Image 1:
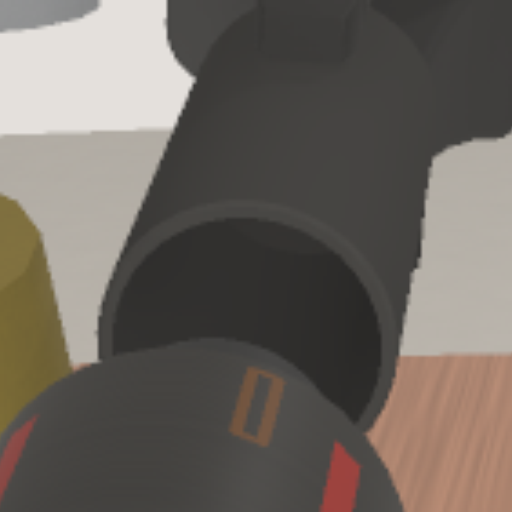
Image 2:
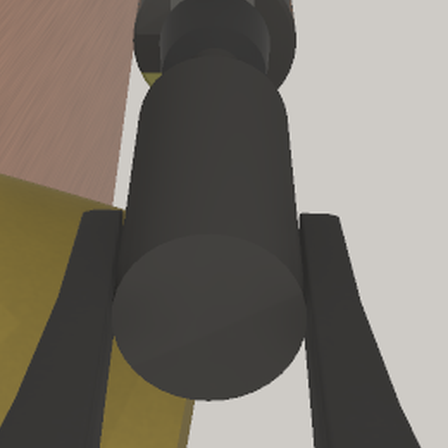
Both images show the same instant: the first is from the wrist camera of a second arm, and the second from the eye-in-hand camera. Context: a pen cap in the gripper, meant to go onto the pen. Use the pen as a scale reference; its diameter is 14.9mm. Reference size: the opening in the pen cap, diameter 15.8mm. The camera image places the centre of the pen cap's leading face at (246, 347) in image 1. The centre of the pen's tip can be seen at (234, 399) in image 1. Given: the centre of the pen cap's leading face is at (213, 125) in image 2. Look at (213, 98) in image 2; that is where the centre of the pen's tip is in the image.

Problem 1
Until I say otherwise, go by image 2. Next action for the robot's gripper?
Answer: It's lined up and straight, so guide it straight on.
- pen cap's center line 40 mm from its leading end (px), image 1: (309, 134)
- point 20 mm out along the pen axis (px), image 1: (270, 272)
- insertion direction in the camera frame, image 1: [-0.12, 0.48, -0.87]
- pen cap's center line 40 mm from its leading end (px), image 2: (209, 297)
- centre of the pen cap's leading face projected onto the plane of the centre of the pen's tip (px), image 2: (213, 100)
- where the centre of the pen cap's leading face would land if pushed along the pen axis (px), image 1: (231, 399)

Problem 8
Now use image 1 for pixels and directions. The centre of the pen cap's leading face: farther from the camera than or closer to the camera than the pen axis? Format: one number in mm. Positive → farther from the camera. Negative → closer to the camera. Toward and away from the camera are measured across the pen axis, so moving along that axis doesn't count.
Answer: 0
